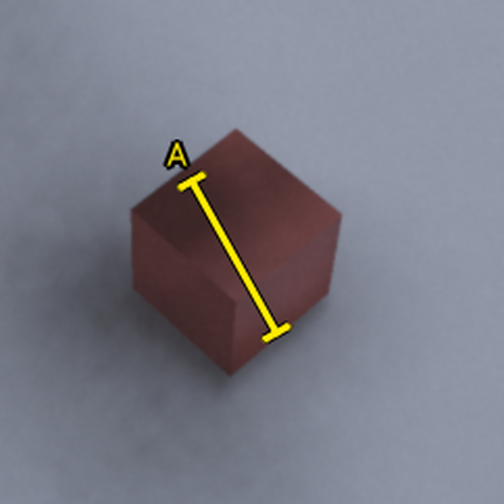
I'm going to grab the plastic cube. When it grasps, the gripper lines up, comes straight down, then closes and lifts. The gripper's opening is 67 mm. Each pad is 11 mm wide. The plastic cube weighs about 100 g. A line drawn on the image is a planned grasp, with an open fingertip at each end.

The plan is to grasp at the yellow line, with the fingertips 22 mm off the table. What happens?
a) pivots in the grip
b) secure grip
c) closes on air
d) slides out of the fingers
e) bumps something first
b
